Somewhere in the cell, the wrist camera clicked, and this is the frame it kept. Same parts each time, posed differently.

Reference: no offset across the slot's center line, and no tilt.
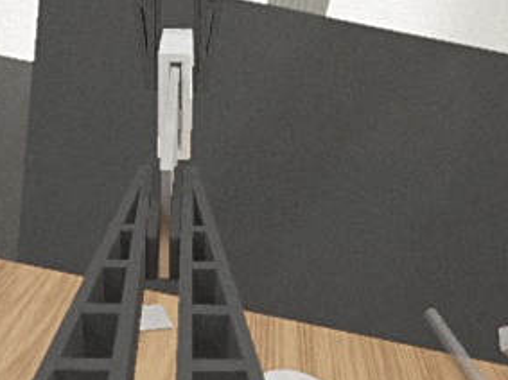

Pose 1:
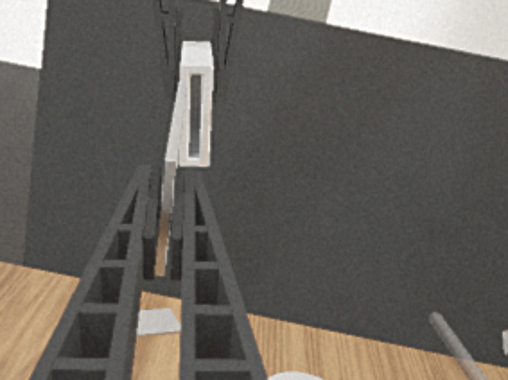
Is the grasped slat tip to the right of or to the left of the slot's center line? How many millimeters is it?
5 mm left
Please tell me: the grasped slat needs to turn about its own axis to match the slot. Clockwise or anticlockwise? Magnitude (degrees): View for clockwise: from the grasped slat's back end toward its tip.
5° anticlockwise
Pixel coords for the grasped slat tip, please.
(178, 123)
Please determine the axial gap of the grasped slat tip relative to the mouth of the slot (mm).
8

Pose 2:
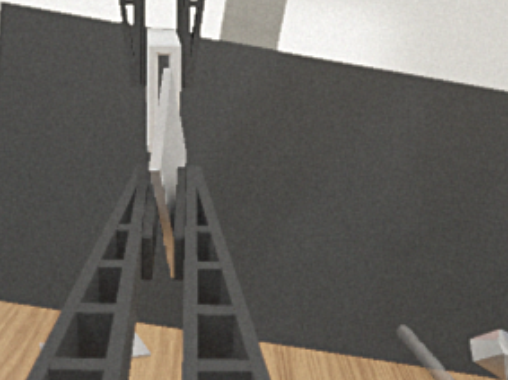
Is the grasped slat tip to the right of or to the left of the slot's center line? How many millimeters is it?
3 mm right
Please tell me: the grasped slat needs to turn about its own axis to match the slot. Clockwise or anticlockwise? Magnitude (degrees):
10° clockwise
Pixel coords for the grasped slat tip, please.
(175, 110)
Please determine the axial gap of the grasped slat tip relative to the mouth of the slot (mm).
8

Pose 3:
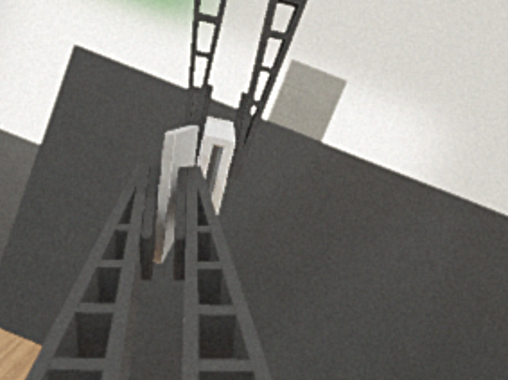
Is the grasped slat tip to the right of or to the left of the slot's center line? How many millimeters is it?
6 mm left
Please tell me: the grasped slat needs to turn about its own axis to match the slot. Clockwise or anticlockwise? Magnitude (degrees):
7° clockwise
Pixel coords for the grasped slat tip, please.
(190, 169)
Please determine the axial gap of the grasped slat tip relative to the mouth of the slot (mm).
9

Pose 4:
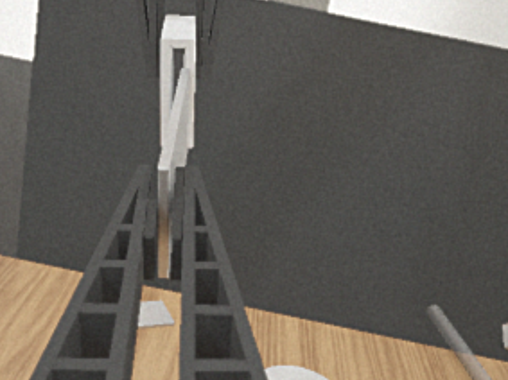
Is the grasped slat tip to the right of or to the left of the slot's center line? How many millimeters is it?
2 mm right
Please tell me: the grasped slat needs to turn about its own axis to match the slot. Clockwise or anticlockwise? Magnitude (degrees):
0°
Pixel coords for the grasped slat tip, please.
(184, 111)
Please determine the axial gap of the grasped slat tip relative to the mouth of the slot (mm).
0

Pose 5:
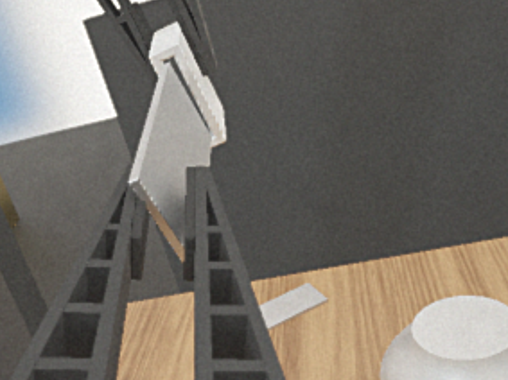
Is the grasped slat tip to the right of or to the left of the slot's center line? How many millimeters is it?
0 mm
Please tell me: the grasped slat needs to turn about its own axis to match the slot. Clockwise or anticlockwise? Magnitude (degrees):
2° clockwise
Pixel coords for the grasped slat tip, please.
(187, 102)
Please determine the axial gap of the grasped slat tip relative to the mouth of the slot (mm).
3

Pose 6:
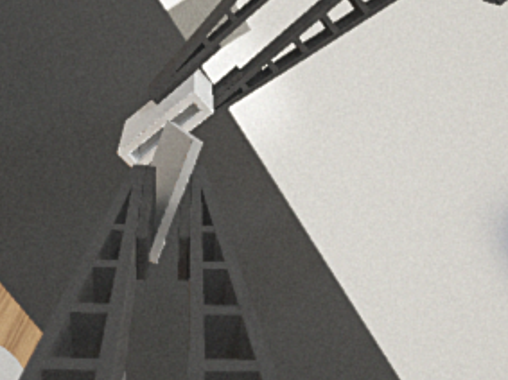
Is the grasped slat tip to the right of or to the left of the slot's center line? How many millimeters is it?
2 mm left
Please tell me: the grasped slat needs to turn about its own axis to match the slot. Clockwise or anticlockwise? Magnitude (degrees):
27° clockwise
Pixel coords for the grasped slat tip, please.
(155, 162)
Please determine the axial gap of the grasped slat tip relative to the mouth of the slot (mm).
18

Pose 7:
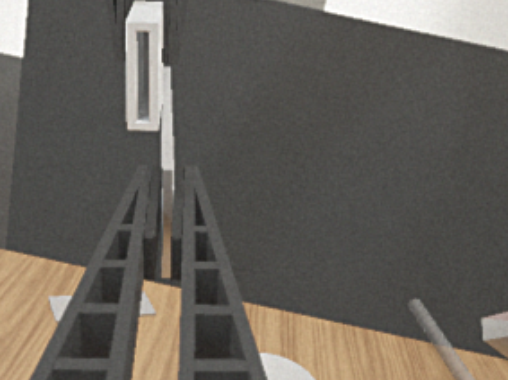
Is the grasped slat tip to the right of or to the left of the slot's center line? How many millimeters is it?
8 mm right
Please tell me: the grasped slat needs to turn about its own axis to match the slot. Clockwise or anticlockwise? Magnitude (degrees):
1° clockwise
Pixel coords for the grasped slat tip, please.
(165, 110)
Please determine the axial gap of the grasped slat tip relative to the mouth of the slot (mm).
7
